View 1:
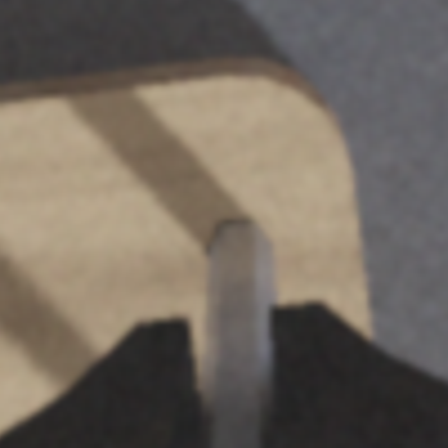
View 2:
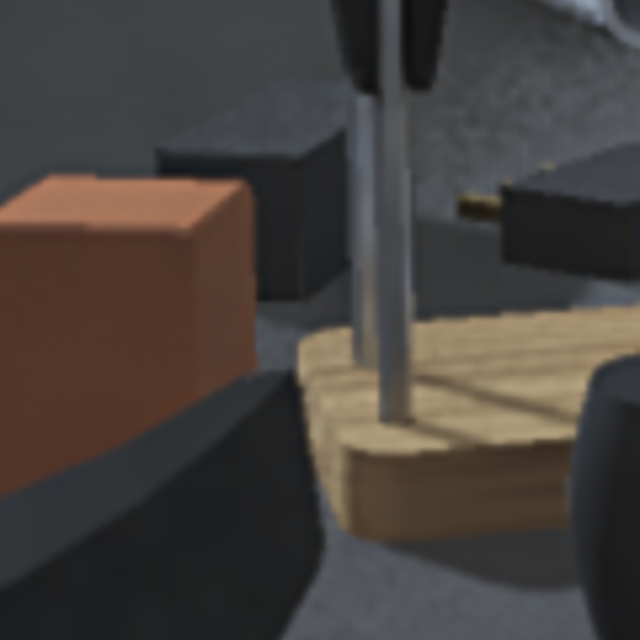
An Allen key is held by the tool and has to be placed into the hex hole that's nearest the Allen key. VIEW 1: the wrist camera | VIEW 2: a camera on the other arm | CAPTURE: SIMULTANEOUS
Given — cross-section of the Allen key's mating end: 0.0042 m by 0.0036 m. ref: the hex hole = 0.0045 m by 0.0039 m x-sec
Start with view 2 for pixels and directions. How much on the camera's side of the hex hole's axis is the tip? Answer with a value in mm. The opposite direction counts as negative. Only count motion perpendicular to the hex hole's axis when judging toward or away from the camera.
0.0
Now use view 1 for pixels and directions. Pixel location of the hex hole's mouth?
(239, 249)
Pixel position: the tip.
(241, 249)
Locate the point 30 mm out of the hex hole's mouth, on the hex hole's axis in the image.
(238, 356)
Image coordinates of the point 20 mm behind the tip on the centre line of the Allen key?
(241, 316)
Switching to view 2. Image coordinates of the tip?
(397, 419)
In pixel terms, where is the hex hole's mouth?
(398, 420)
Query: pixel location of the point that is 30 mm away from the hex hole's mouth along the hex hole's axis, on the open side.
(392, 174)
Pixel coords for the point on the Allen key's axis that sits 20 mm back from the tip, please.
(393, 256)
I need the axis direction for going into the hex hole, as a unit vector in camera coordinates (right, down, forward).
[0.00, 0.98, 0.19]
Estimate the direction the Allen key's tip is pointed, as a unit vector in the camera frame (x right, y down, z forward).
[0.00, 0.98, 0.19]
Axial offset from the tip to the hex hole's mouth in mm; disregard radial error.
0.2 mm
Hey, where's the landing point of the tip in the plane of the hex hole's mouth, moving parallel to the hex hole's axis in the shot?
(397, 420)
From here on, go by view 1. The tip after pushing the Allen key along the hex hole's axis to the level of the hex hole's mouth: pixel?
(241, 249)
